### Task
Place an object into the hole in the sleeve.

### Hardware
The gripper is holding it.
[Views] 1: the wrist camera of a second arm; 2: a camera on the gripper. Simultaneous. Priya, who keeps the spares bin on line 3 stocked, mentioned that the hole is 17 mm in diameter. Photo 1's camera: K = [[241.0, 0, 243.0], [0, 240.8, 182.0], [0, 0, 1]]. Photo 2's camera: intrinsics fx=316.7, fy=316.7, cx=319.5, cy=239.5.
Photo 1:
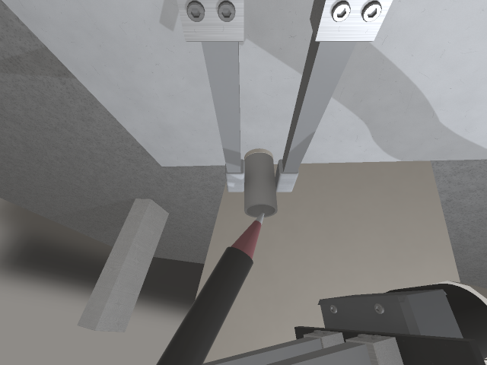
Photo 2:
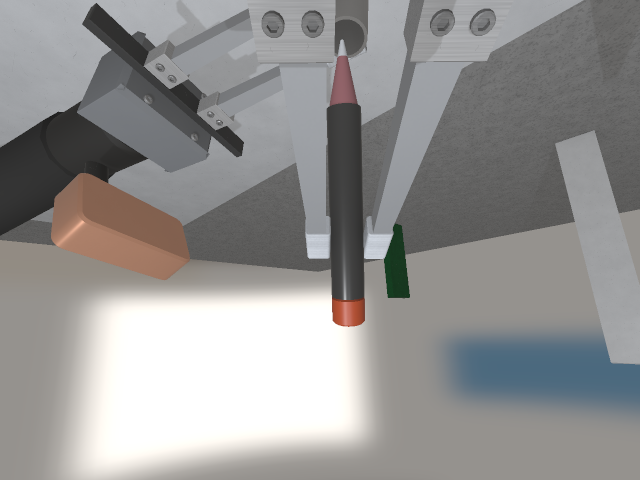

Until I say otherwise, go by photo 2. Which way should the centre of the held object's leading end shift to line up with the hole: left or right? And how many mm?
right, 2 mm

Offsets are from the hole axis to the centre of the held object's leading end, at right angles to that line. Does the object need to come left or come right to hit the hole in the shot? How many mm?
Right, 2 mm

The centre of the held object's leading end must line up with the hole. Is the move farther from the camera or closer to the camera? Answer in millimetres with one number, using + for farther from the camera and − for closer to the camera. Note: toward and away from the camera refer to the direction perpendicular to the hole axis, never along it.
0

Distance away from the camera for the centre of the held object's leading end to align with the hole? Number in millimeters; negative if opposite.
0

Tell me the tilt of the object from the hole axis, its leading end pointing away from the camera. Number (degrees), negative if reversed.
-28

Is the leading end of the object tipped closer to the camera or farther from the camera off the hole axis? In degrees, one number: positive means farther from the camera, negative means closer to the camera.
-28

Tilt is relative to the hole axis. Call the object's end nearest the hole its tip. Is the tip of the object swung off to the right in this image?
No.

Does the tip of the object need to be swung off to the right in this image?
Yes.

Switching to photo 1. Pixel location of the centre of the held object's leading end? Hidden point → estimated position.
(263, 213)

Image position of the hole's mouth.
(260, 211)

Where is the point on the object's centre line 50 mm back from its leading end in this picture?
(219, 292)

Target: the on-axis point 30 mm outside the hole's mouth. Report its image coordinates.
(263, 261)

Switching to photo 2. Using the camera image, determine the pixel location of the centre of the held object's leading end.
(342, 40)

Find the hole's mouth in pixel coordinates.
(345, 38)

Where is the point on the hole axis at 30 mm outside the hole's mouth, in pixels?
(342, 86)

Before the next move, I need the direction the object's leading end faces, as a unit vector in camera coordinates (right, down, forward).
[-0.03, -1.00, -0.09]

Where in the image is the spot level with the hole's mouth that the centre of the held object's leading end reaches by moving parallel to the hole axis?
(342, 37)

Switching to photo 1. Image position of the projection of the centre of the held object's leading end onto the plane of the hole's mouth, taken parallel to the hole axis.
(262, 210)
